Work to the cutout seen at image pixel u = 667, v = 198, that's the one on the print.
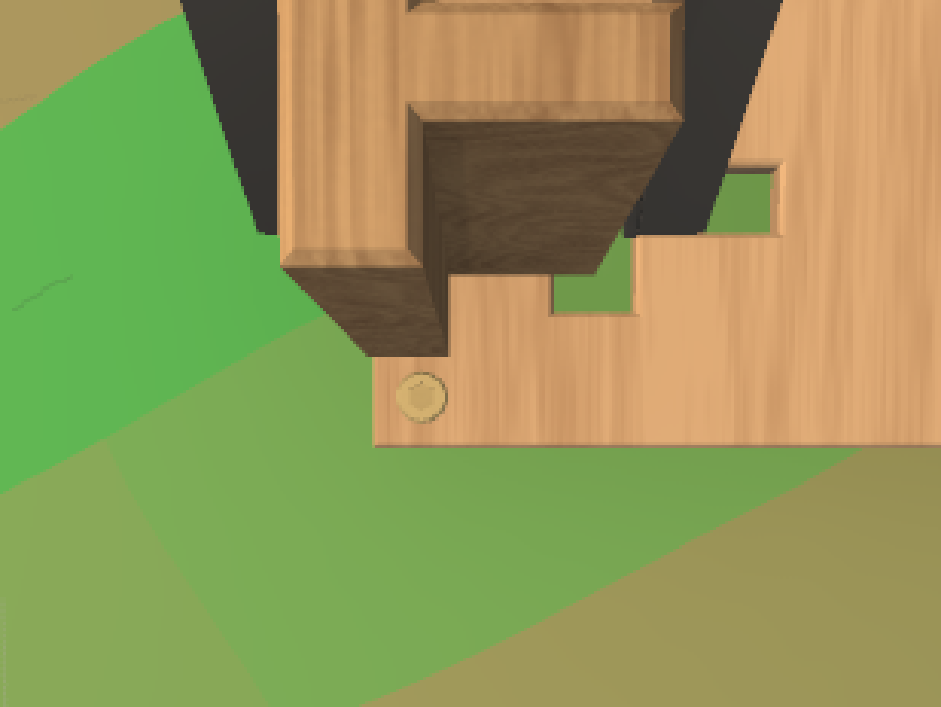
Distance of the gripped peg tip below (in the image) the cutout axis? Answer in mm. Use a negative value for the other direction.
5.3

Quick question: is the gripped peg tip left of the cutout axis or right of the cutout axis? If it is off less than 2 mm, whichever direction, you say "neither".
left

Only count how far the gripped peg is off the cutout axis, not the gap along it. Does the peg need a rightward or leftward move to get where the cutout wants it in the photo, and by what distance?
Rightward, 20.6 mm

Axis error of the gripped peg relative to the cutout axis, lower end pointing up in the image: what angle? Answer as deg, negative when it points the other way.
-0.3

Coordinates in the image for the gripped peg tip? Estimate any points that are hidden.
(481, 243)

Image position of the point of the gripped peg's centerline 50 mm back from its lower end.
(481, 158)

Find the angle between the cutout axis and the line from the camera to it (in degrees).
10.7°

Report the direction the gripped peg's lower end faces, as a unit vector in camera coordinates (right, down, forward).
[0.00, -0.06, 1.00]

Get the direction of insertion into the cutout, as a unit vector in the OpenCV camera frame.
[0.00, -0.06, 1.00]

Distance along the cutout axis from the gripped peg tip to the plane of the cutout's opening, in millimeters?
Hard to tell when looking along the axis: roughly 0 to 11 mm. A look from the side would settle it.

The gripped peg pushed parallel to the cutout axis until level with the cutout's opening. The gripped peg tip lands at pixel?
(481, 247)
